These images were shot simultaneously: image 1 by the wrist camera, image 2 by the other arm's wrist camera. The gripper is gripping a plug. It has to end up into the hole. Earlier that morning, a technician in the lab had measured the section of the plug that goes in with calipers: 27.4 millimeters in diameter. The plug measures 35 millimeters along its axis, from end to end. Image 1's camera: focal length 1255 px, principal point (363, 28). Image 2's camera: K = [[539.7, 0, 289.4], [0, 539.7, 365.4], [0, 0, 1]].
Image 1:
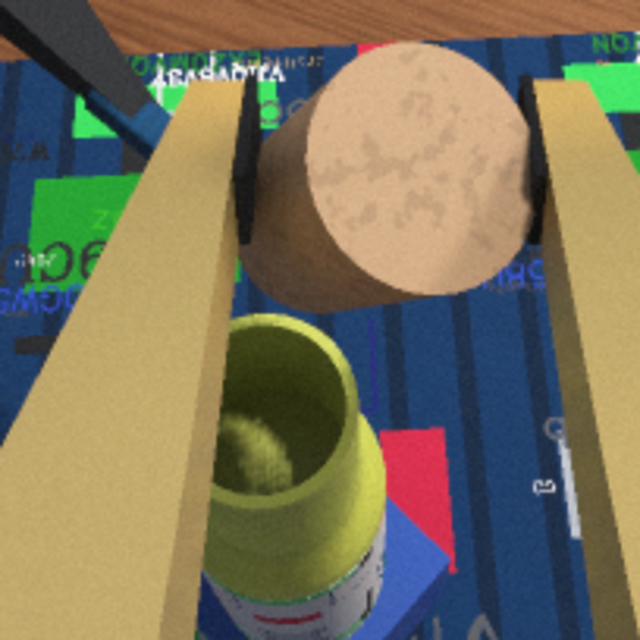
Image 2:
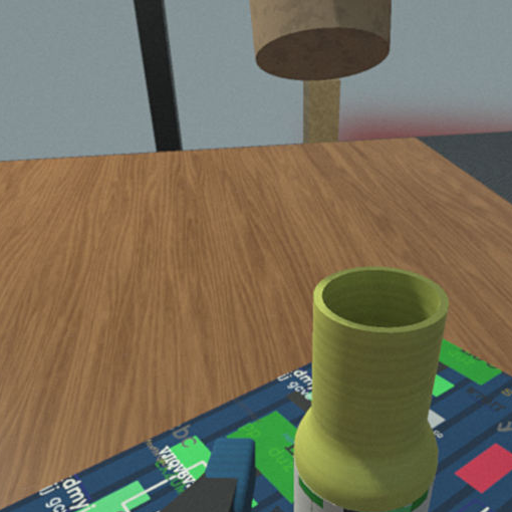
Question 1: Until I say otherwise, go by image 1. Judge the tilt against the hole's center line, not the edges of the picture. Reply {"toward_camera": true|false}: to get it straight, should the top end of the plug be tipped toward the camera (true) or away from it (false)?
{"toward_camera": false}

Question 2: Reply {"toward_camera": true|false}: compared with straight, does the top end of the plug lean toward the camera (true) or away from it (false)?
{"toward_camera": true}

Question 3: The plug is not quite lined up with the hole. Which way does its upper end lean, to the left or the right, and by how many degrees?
To the right, 20°

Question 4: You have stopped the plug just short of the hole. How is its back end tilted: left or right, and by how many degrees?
Right, 20°

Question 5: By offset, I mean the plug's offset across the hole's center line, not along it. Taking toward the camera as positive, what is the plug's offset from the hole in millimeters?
-8.6 mm

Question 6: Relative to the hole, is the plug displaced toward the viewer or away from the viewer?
Away from the viewer

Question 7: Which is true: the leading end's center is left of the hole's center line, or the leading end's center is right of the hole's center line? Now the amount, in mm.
Right, 12.8 mm

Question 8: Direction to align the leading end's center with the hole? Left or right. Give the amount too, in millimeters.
Left, 12.8 mm
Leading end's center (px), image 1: (317, 218)
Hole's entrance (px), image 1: (261, 407)
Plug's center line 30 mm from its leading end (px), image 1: (408, 173)
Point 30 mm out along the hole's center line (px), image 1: (246, 346)
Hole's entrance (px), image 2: (380, 296)
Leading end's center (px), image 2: (322, 57)
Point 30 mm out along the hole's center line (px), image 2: (392, 170)
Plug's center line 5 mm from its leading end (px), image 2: (321, 28)
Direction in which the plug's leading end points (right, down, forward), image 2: [0.05, 0.98, 0.17]
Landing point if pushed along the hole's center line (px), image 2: (317, 291)
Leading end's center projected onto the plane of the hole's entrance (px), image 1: (328, 343)
